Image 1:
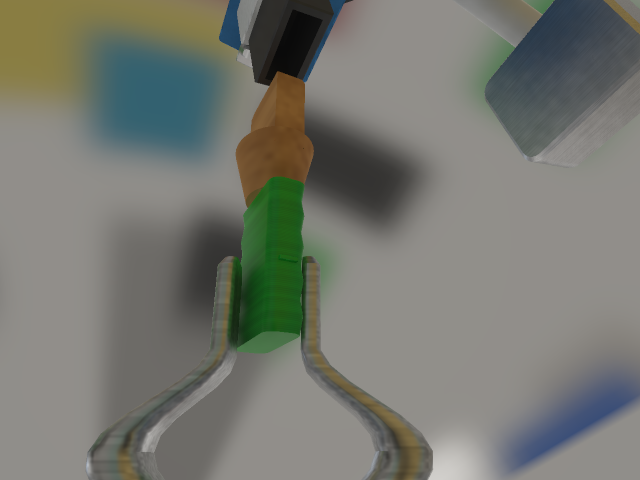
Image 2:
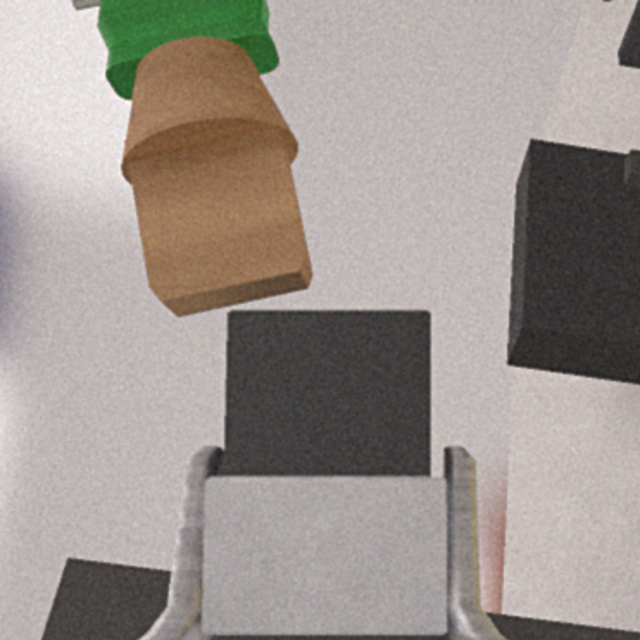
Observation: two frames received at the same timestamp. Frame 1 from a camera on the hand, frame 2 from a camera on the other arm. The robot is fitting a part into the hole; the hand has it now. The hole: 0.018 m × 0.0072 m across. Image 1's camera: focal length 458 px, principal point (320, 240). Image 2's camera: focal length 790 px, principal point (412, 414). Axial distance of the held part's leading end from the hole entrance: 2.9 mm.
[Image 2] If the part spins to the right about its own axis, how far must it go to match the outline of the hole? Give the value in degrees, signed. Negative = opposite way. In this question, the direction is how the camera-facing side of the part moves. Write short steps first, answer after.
Across its tip, its midline runs from (169, 309) to (304, 280)
Matched to the hole, that would run from (168, 309) to (304, 280)
So it's rolled about 1° to the left
So: +1
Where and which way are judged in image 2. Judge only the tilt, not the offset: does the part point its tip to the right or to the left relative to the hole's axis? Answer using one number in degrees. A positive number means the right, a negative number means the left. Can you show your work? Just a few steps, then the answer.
Tip at (236, 295)
30 mm back along its center line: (193, 64)
If it were straight, that would be at (242, 46)
The difference has a component of 51.2 px to the left
At about 8.59 px/mm, that's 51.2 / 8.59 = 6.0 mm
Its tail end leans asin(6.0 / 30) = 12° that way, so its tip points to the right
So: +12
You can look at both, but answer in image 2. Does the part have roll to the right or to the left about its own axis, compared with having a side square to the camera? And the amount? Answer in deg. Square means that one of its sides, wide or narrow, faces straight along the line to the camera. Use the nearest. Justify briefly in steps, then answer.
Across its tip, its midline runs from (169, 309) to (304, 280)
Square to the camera, that would run from (166, 305) to (305, 284)
So it's rolled about 10° to the left
So: 10 degrees left
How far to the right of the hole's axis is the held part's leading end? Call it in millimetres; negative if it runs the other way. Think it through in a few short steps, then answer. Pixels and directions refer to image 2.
Tip at (236, 295), hole at (334, 320)
Gap along the axis ≈ 2.9 mm
Pushed straight in, it lands at (236, 320)
Its miss has a component of 97.7 px to the left
Scale that way ≈ 8.86 px/mm
Offset = 97.7 / 8.86 = 11.0 mm
So: -11.0
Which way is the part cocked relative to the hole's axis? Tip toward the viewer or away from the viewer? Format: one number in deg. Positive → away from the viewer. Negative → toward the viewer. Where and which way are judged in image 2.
-7
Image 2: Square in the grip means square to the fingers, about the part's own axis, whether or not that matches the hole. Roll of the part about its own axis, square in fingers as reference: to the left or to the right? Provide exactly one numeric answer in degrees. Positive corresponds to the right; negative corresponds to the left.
-26
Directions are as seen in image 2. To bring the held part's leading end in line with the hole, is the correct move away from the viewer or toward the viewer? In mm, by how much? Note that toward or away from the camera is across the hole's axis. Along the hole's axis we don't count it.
1.9 mm toward
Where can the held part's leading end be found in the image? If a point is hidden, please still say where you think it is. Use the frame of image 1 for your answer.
(277, 97)
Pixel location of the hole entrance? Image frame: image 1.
(292, 50)
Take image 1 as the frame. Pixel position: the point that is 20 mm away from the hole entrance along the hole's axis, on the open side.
(306, 107)
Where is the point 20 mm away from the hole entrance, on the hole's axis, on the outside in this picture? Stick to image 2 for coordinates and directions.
(335, 151)
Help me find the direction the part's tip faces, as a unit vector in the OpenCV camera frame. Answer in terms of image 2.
[0.22, 0.96, -0.18]
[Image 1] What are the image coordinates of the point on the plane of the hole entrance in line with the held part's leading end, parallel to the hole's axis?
(275, 89)
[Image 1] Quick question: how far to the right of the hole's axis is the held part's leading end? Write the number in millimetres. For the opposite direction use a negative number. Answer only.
-5.9
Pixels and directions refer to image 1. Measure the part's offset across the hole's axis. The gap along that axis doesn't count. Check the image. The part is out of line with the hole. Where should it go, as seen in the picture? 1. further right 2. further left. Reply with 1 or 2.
1
